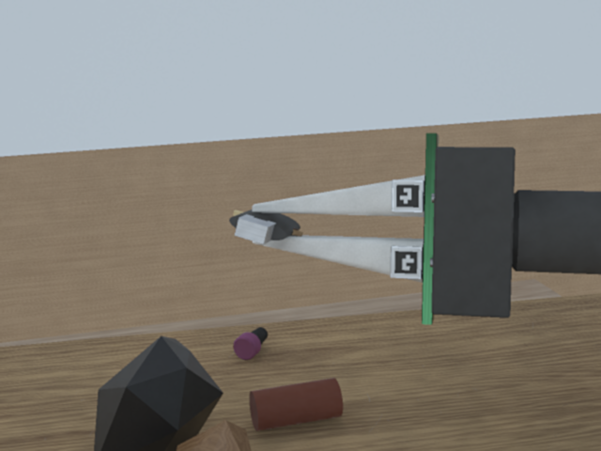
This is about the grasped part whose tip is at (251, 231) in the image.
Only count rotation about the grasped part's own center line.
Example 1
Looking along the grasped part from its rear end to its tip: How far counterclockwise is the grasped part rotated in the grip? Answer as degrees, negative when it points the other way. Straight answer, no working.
15
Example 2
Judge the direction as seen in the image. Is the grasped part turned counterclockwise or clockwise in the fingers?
clockwise
